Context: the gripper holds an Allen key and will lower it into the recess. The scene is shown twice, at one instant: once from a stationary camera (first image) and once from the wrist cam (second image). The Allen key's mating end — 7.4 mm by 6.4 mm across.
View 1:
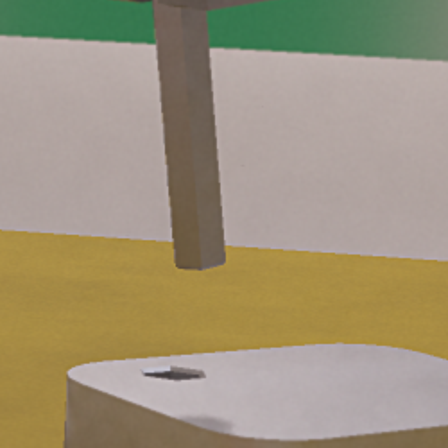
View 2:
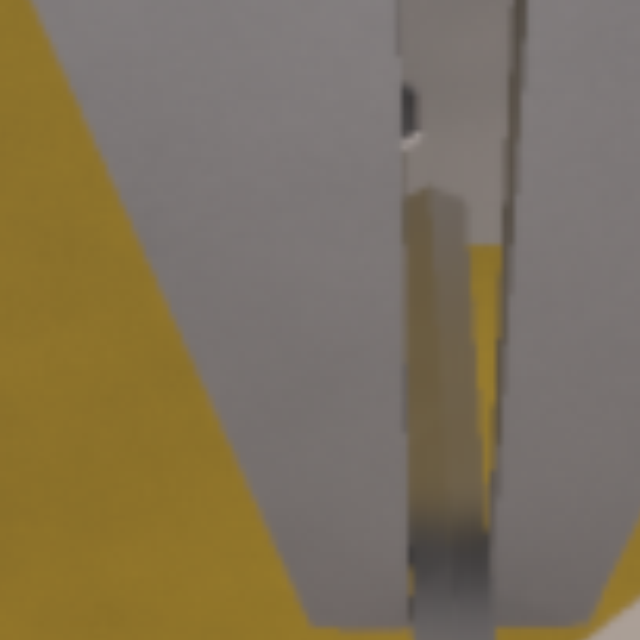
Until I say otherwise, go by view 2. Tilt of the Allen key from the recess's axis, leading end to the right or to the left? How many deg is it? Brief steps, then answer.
Leading end at (429, 212)
30 mm back along its center line: (444, 487)
If it were straight, that would be at (433, 442)
The difference has a component of 12.2 px to the right
At about 12.31 px/mm, that's 12.2 / 12.31 = 1.0 mm
Its back end leans asin(1.0 / 30) = 2° that way, so its leading end points to the left
Final answer: Left, 2°
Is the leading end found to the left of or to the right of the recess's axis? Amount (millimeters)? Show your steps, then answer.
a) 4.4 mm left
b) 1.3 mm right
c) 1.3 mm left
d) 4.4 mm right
Leading end at (429, 212), recess at (380, 116)
Gap along the axis ≈ 15.0 mm
Pushed straight in, it lands at (427, 113)
Its miss has a component of 47.4 px to the right
Scale that way ≈ 10.68 px/mm
Offset = 47.4 / 10.68 = 4.4 mm
Final answer: d
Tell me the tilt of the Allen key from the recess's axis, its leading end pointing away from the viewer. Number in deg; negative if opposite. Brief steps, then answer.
If it were straight, the Allen key would be seen about 36° from end-on
It's seen about 46° from end-on
Its back end leans 46 - 36 = 10° away from the viewer, so its leading end points toward the viewer
Final answer: -10
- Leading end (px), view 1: (200, 263)
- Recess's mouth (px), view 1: (173, 373)
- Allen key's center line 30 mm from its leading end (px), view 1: (181, 28)
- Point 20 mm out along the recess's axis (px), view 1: (181, 219)
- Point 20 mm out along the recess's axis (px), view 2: (379, 250)
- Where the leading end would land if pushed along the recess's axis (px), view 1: (193, 379)
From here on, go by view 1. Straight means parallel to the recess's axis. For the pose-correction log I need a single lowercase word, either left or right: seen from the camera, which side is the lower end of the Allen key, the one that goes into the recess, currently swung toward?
right
